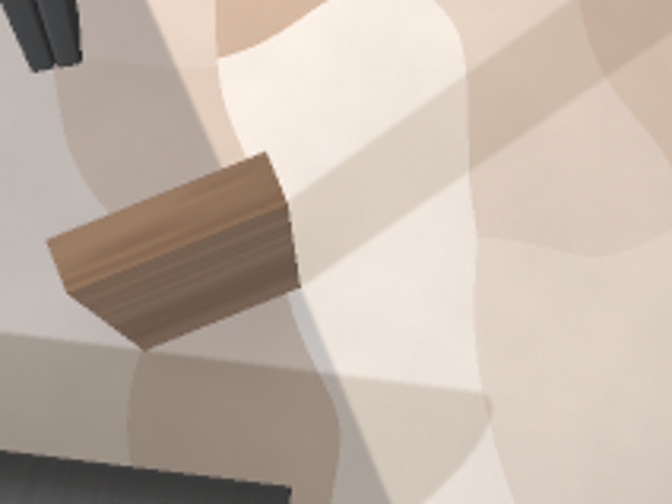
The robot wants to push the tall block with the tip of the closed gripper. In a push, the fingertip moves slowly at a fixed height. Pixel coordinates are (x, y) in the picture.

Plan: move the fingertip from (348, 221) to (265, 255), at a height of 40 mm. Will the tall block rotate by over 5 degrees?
No
